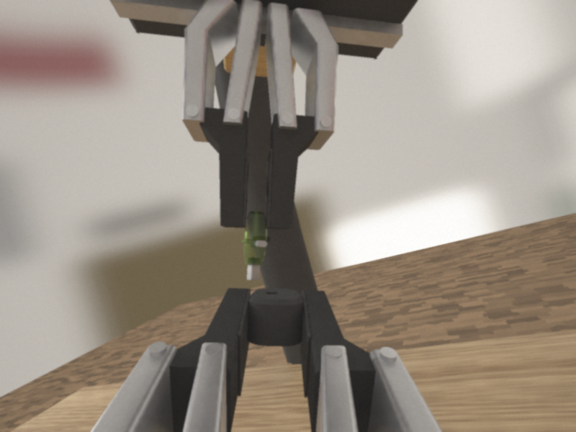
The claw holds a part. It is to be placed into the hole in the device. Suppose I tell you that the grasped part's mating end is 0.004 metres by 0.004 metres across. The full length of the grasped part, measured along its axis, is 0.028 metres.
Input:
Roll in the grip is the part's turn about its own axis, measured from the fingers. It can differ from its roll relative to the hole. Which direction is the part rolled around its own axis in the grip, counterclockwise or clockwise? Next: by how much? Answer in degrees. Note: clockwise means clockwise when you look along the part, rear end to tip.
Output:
Hard to tell from this view: somewhere between 7 deg counterclockwise and 53 deg counterclockwise. I'd look again from closer, or from another side.

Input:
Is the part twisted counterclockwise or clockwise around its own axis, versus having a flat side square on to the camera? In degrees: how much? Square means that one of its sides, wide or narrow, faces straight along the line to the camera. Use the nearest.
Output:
Hard to tell from this view: probably between 8 deg clockwise and 38 deg counterclockwise. A closer look or another angle would help.

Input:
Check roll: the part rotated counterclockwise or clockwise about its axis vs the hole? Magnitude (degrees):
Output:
Can't tell exactly from this view: somewhere between 13 deg counterclockwise and 60 deg counterclockwise. I'd look again from closer, or from another side.

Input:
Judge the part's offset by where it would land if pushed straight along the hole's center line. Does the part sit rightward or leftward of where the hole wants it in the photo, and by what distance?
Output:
Leftward, 7.7 mm

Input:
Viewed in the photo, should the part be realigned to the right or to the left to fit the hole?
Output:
Right

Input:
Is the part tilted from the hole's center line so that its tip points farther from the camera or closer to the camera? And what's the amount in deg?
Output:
closer, 7 deg
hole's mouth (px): (271, 292)
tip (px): (253, 279)
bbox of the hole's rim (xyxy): [265, 291, 277, 294]
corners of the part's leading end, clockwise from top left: (246, 279), (255, 279), (260, 280), (251, 280)
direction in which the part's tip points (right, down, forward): [-0.03, 0.98, -0.18]
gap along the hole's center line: 4.9 mm
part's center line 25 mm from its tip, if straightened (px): (255, 218)
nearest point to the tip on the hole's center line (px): (272, 280)
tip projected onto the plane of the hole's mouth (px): (252, 292)
